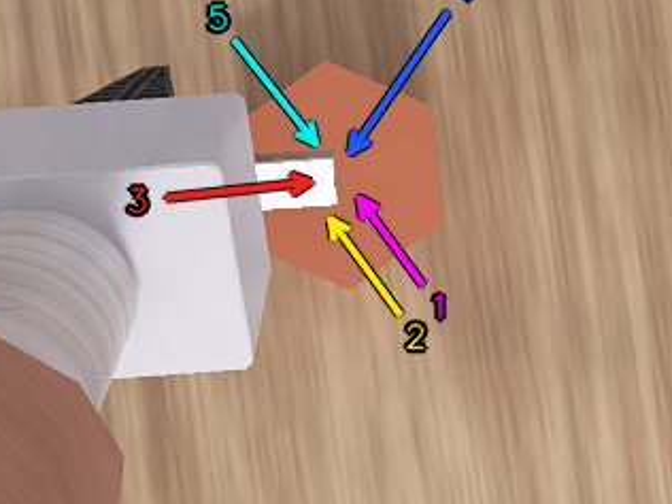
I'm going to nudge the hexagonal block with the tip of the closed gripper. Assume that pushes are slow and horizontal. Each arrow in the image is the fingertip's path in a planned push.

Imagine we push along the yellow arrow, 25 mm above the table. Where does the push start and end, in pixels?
From (398, 312) to (330, 219)

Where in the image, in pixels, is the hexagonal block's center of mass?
(341, 175)

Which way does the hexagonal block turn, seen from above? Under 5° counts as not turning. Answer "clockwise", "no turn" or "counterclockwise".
clockwise
